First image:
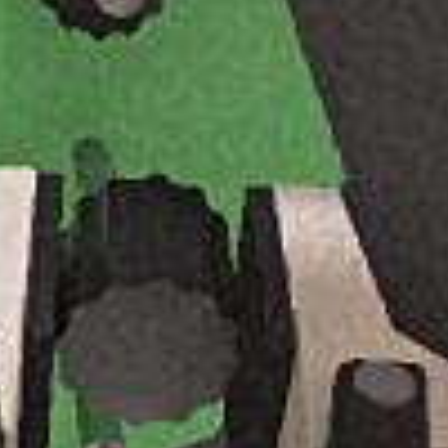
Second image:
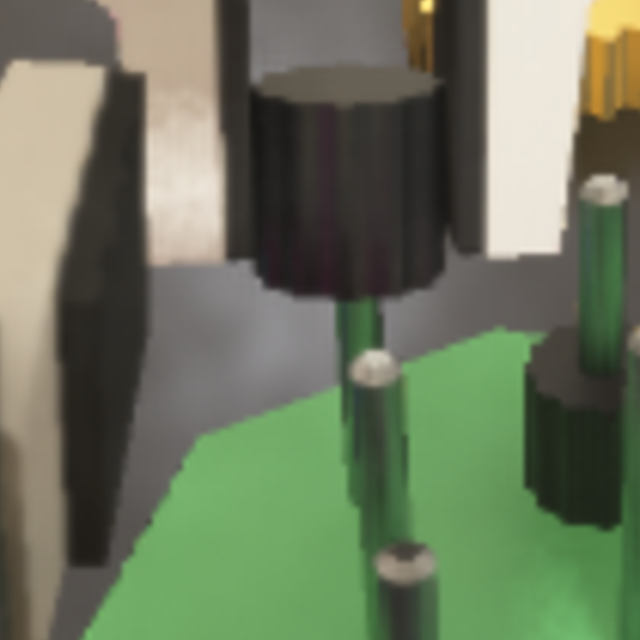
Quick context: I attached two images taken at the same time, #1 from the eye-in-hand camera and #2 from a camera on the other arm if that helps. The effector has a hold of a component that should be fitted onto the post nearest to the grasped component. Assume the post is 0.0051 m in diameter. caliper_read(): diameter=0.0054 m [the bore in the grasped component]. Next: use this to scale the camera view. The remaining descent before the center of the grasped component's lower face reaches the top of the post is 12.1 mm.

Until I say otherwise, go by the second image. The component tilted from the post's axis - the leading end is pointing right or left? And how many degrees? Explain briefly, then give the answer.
Leading end at (348, 273)
10 mm back along its center line: (347, 163)
If it were straight, that would be at (342, 178)
The difference has a component of 5.9 px right
At about 11.75 px/mm, that's 5.9 / 11.75 = 0.5 mm
Its rear end leans asin(0.5 / 10) = 3° that way, so its leading end points left
=> Left, 3 degrees
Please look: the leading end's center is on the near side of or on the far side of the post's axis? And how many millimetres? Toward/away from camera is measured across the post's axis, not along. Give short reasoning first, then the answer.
The second image: leading end at (348, 273), post at (375, 358)
The first image: leading end at (145, 245), post at (113, 240)
Let g be the gap along the axis, d the offset away from the second image's camera, and s the offset to the right in the second image
s ≈ -1.9 mm
In the second image it looks 7.6 mm out along the axis: 0.79 g + 0.62 d = 7.6
In the first image it looks 1.3 mm out along the axis: 0.29 g + 0.9 d - 0.32 s = 1.3
Solving: g = 12.1 mm, d = -3.1 mm
=> Near side, 3.1 mm
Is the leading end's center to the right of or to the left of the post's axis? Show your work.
Leading end at (348, 273), post at (375, 358)
Gap along the axis ≈ 12.1 mm
Pushed straight on, it lands at (356, 380)
Its miss has a component of 20.7 px left
Scale that way ≈ 10.95 px/mm
Offset = 20.7 / 10.95 = 1.9 mm
=> Left
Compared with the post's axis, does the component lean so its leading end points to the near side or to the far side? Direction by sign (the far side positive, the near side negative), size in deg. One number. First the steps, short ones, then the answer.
If it were straight, the component would be seen about 54° from end-on
It's seen about 72° from end-on
Its rear end leans 72 - 54 = 18° to the far side, so its leading end points to the near side
=> -18
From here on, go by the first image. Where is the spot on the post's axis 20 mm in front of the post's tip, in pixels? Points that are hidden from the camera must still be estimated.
(130, 300)
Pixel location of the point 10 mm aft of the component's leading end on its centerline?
(147, 307)
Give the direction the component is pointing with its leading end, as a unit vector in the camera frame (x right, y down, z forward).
[0.06, -0.60, 0.80]
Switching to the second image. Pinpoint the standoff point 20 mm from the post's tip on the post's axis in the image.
(364, 177)
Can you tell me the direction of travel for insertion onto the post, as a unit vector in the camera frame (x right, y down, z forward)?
[0.07, 0.81, 0.59]
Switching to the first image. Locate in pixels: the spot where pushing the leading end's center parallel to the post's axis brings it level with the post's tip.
(134, 212)
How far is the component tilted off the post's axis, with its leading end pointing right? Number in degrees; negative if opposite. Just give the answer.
9
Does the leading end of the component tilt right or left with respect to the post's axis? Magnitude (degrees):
Right, 9 degrees
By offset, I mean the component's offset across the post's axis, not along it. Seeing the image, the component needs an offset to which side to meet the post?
The left
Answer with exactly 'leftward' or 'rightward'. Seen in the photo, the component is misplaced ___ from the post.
rightward
